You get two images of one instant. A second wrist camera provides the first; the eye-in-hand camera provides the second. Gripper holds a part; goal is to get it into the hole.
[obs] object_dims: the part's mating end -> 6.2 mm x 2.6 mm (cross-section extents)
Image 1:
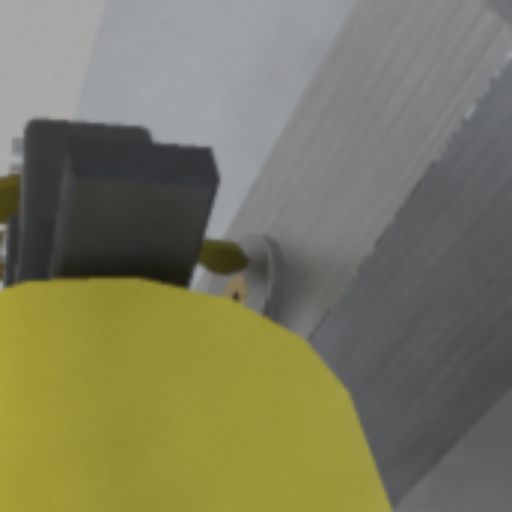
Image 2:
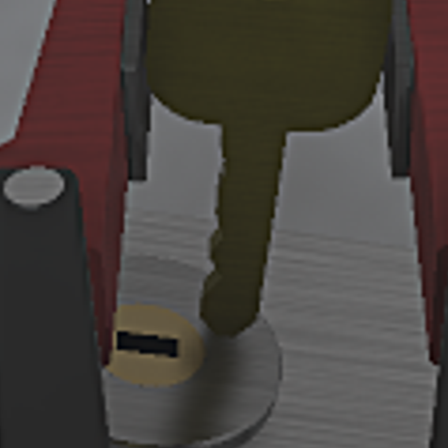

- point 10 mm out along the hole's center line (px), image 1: [182, 294]
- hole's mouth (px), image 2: [147, 344]
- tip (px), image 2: [225, 328]
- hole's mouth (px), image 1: [230, 306]
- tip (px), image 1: [245, 261]
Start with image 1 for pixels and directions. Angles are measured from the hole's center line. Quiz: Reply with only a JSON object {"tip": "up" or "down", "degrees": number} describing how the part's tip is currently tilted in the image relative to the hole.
{"tip": "up", "degrees": 7}
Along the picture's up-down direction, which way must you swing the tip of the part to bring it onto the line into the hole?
Downward
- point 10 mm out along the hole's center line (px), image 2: [162, 274]
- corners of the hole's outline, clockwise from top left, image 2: [117, 330], [178, 339], [177, 358], [115, 349]
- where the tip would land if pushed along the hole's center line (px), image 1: [247, 262]
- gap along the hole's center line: 0.3 mm
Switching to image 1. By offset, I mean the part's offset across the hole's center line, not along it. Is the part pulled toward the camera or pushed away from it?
pulled
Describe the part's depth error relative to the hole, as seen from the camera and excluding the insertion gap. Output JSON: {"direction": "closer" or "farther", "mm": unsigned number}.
{"direction": "closer", "mm": 1.3}
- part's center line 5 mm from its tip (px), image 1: [220, 258]
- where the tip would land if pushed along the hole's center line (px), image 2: [224, 330]
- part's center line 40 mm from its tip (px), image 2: [266, 36]
